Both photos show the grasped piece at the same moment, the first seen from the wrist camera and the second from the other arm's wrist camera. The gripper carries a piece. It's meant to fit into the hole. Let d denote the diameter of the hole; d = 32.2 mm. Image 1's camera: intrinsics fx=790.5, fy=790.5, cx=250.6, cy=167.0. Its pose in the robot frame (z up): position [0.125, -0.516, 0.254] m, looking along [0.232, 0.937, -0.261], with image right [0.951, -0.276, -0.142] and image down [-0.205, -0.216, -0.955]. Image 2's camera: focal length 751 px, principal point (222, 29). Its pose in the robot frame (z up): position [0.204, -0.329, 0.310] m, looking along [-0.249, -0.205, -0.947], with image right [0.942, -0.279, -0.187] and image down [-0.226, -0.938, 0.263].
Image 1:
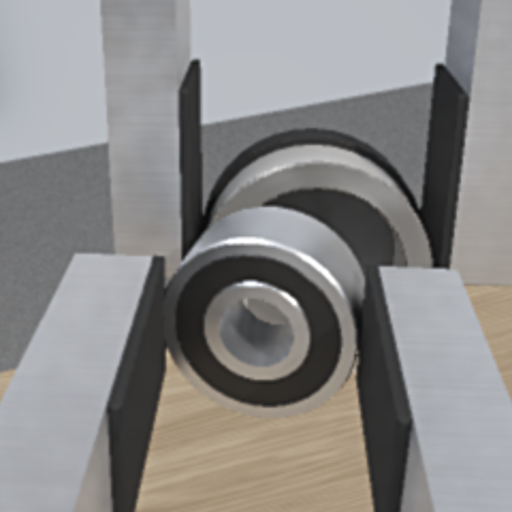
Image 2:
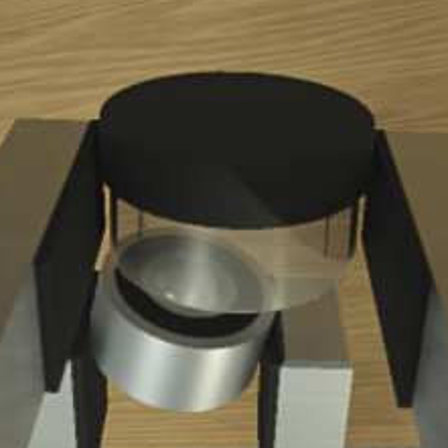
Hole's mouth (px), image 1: (315, 275)
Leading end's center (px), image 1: (274, 293)
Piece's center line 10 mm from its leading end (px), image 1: (260, 322)
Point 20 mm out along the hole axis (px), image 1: (321, 322)
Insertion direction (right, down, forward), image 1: [0.03, -0.23, 0.97]
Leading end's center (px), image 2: (189, 281)
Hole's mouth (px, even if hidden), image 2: (232, 241)
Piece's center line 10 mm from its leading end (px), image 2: (177, 326)
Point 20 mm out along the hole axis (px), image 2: (229, 342)
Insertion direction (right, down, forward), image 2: [0.03, -0.97, -0.23]
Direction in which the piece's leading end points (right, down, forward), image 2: [0.23, -0.92, -0.33]
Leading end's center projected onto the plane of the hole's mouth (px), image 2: (190, 239)
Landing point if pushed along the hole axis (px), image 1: (274, 275)
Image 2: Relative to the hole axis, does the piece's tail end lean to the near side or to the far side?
Far side
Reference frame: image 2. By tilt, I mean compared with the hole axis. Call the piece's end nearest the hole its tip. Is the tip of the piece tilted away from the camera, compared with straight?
No
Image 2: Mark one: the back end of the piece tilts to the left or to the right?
left
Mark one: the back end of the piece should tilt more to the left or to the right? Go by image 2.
right
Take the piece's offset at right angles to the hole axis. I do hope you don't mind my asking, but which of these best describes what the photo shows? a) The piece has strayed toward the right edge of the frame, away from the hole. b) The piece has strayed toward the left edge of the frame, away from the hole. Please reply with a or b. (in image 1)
b
